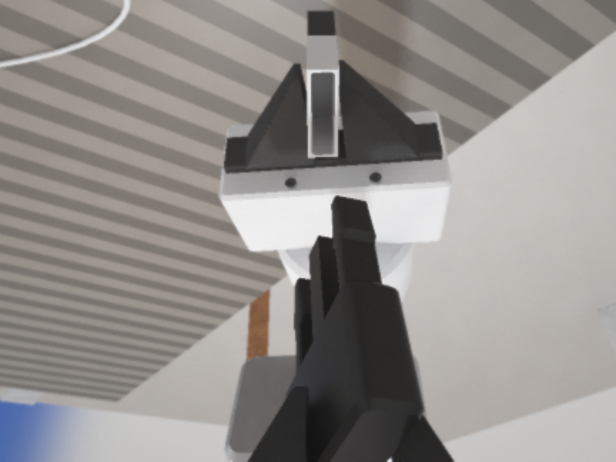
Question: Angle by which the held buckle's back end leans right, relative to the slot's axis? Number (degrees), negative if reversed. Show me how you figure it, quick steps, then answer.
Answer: Leading end at (328, 246)
30 mm back along its center line: (342, 399)
If it were straight, that would be at (334, 399)
The difference has a component of 8.2 px right
At about 6.27 px/mm, that's 8.2 / 6.27 = 1.3 mm
Its back end leans asin(1.3 / 30) = 2° that way, so its leading end points left
Answer: 2
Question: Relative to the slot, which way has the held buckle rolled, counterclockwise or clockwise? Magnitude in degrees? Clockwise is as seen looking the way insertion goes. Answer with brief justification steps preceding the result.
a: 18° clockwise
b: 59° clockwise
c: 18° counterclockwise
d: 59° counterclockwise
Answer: Across its leading end, its midline runs from (313, 243) to (344, 248)
Matched to the slot, that would run from (312, 247) to (345, 245)
So it's rolled about 18° clockwise
Answer: a
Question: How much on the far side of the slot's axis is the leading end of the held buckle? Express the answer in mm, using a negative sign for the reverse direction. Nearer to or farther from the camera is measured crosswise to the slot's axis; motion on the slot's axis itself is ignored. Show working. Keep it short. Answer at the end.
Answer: Leading end at (328, 246), slot at (323, 115)
Gap along the axis ≈ 56.8 mm
Pushed straight in, it lands at (323, 96)
Its miss has a component of 19.3 px closer to the camera
Scale that way ≈ 2.63 px/mm
Offset = 19.3 / 2.63 = 7.3 mm
Answer: -7.3
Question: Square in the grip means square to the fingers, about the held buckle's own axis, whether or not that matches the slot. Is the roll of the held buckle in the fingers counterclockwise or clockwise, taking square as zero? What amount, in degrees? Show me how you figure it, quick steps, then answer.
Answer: Across its leading end, its midline runs from (313, 243) to (344, 248)
Square in the fingers, that would run from (312, 247) to (345, 245)
So it's rolled about 18° clockwise
Answer: 18° clockwise
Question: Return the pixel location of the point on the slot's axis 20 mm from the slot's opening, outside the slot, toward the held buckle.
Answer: (324, 157)
